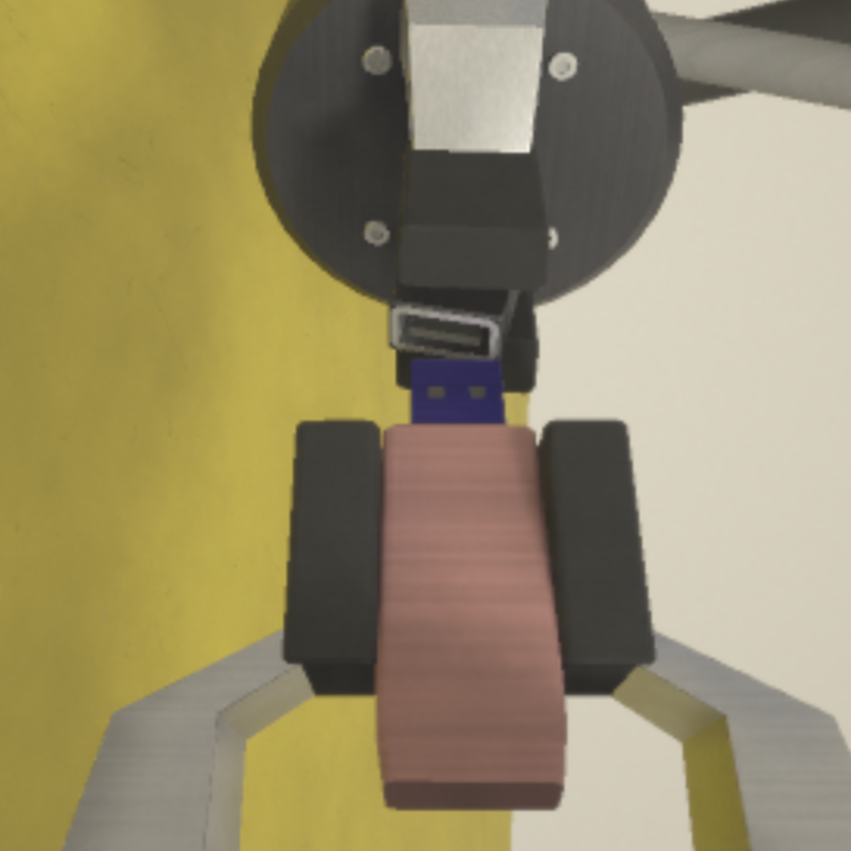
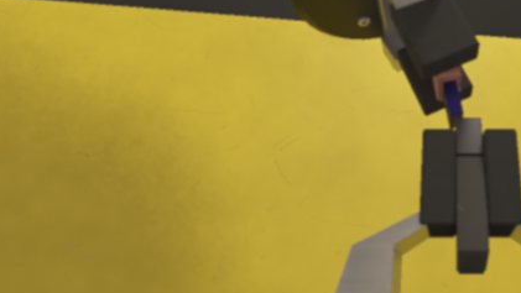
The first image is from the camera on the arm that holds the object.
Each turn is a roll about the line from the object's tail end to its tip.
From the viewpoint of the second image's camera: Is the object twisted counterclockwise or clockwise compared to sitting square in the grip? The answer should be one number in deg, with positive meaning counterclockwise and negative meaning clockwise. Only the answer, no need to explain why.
0
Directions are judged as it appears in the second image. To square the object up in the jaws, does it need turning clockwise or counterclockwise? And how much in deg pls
0 deg
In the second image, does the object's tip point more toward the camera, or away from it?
Toward
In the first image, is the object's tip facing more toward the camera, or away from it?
Away
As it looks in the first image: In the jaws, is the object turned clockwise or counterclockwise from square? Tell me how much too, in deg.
0 deg
